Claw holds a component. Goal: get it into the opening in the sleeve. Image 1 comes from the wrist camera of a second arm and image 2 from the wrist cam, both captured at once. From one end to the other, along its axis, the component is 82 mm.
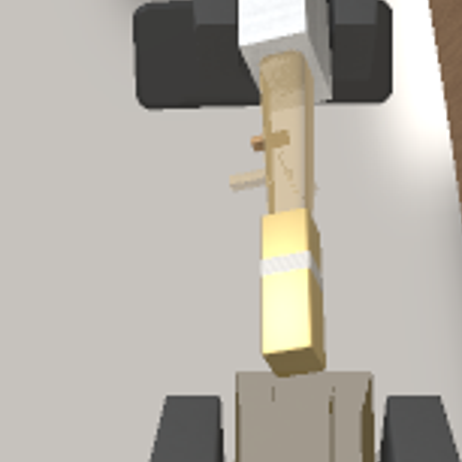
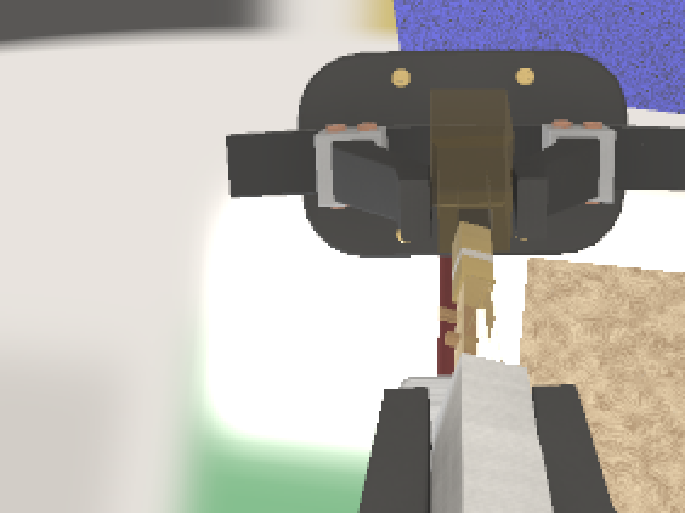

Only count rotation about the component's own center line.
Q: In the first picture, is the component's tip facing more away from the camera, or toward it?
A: Toward
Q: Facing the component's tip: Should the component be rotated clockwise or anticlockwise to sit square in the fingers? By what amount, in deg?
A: 17° clockwise
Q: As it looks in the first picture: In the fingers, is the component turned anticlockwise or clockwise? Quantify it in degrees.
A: 17° anticlockwise
